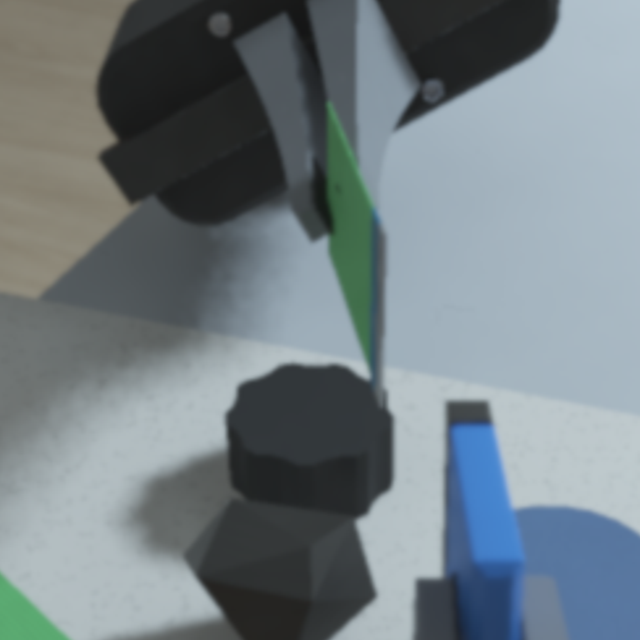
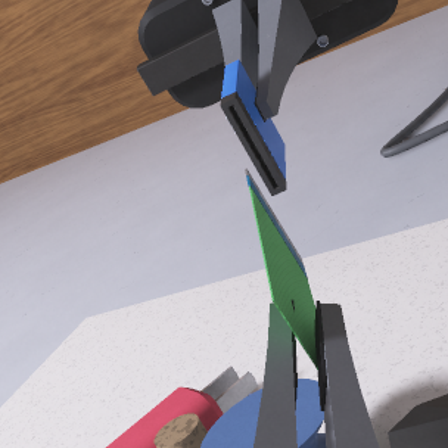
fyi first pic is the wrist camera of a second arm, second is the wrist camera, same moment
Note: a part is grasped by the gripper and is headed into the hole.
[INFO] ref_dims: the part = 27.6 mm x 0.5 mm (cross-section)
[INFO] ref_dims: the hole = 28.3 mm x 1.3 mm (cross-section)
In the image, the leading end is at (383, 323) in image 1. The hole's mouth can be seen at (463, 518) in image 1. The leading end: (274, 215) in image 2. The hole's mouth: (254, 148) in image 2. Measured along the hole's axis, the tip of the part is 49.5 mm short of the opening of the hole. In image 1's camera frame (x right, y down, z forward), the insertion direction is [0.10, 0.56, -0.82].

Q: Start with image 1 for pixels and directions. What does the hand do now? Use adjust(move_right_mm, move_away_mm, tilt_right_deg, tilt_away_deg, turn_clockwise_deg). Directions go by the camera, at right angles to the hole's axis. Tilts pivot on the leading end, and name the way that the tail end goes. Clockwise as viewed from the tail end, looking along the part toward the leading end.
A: adjust(7.0, 3.2, 7, 2, 1)
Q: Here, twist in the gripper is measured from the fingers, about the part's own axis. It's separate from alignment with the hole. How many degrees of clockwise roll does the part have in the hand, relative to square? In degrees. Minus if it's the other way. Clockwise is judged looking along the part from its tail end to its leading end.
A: -30
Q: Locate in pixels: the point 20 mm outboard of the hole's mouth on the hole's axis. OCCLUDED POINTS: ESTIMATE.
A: (450, 436)
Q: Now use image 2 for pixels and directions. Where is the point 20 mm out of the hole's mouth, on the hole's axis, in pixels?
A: (253, 180)
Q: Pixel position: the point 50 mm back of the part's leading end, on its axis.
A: (303, 331)
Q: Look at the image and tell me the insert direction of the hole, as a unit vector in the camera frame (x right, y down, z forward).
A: [-0.03, -0.57, 0.82]
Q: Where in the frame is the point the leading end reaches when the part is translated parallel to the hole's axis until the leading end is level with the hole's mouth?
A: (273, 131)
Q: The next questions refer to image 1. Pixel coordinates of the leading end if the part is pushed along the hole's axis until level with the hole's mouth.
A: (401, 504)
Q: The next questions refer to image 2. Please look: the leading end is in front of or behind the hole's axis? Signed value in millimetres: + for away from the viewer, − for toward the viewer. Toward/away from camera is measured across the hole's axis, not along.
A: -5
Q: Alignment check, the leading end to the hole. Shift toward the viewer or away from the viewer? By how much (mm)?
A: Away, 5 mm
